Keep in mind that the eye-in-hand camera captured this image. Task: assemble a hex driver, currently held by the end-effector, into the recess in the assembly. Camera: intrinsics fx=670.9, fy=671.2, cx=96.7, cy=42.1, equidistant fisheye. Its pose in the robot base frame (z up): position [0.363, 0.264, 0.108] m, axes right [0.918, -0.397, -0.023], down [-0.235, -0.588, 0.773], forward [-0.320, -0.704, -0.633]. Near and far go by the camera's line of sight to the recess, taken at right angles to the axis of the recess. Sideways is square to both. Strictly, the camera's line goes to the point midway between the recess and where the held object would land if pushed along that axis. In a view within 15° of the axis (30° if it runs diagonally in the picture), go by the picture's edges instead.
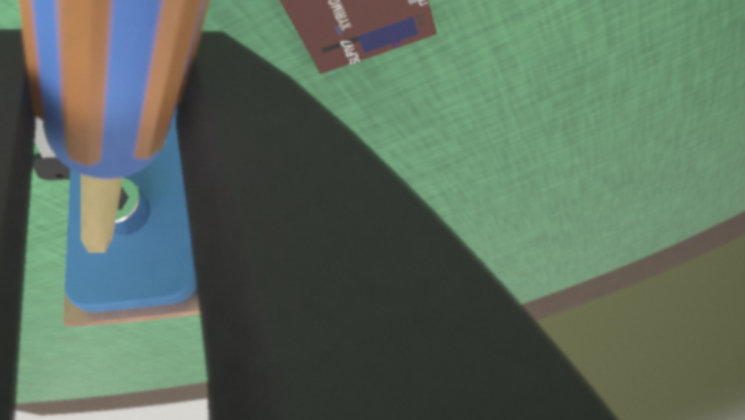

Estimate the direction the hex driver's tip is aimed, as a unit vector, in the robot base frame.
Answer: [-0.42, -0.90, -0.13]

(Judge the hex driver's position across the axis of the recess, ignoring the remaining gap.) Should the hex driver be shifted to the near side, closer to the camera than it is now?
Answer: No

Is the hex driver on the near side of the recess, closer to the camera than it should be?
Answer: Yes

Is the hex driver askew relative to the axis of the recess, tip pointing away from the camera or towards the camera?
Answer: away

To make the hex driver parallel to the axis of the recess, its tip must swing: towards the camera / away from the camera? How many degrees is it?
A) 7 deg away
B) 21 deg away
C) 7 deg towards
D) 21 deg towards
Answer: D

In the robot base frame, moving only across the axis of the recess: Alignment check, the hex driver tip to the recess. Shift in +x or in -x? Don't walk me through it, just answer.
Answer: -x

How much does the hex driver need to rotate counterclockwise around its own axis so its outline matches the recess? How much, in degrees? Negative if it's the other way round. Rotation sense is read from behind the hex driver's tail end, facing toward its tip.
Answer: 0

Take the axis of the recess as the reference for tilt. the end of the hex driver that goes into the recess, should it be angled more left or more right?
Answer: right

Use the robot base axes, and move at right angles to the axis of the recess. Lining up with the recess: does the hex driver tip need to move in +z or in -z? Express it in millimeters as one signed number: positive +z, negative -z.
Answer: -21.3

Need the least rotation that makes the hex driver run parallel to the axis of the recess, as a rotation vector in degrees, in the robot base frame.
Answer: [-8, 0, 23]

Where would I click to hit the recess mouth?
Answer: [115, 199]

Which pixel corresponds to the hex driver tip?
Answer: [96, 240]

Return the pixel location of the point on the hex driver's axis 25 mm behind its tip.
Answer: [99, 210]

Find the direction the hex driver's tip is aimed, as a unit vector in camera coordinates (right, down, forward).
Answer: [-0.02, 0.53, 0.85]

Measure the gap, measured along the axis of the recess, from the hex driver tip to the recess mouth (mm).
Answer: 20.0

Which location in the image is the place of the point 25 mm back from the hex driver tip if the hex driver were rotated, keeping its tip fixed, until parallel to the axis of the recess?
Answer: [54, 199]

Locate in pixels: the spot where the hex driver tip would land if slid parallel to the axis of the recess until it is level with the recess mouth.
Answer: [123, 266]
